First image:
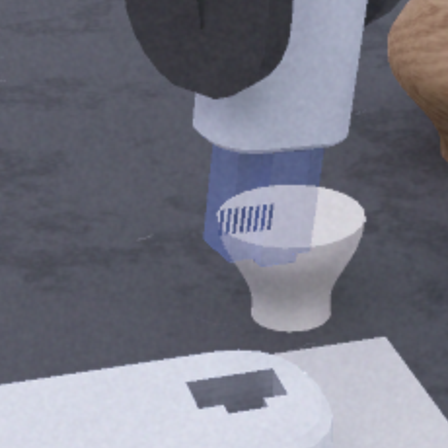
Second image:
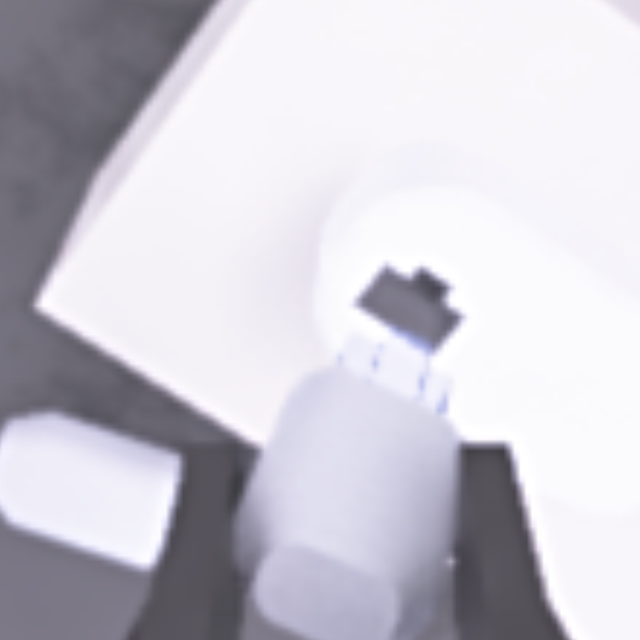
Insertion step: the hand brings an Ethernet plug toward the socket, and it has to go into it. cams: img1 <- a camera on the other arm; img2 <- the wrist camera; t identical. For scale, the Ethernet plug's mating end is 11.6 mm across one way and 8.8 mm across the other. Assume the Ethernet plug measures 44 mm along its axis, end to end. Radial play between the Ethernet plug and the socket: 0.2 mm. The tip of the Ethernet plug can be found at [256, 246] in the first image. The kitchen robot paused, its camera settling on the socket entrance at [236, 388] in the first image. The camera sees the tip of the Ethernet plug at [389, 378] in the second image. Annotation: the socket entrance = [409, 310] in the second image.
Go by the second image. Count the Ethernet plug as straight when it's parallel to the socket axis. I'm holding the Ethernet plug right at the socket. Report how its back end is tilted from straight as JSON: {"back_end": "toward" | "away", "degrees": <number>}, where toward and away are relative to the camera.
{"back_end": "toward", "degrees": 4.2}
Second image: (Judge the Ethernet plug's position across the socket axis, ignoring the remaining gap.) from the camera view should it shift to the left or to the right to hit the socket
to the right
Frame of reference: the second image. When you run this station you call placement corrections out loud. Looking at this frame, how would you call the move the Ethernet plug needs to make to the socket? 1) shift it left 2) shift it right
2
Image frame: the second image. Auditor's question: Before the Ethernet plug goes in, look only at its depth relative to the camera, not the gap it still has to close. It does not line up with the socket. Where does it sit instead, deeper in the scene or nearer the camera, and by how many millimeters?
Nearer the camera, 2.1 mm
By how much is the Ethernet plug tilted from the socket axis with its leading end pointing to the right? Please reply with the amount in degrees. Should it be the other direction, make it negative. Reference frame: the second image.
5.6
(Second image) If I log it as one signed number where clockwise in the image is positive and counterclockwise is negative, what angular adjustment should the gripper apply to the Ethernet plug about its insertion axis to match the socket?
11.8°
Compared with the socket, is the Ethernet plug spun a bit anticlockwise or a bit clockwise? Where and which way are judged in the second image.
anticlockwise
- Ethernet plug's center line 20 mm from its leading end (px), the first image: [274, 92]
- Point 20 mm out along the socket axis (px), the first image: [233, 250]
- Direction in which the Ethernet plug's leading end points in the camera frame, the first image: [-0.11, 0.86, 0.49]
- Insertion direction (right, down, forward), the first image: [0.01, 0.85, 0.52]
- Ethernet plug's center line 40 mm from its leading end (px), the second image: [333, 575]
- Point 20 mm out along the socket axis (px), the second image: [407, 394]
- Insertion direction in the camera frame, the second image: [0.04, -0.43, 0.90]
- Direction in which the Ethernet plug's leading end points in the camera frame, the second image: [0.14, -0.36, 0.92]
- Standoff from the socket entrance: 20.4 mm
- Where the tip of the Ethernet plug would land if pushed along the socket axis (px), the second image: [393, 293]
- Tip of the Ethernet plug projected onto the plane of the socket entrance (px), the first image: [258, 387]
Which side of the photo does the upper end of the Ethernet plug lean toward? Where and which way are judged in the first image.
The right.
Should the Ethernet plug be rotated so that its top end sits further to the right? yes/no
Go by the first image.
no
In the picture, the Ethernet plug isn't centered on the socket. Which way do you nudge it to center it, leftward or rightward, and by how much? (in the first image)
Leftward, 2.8 mm
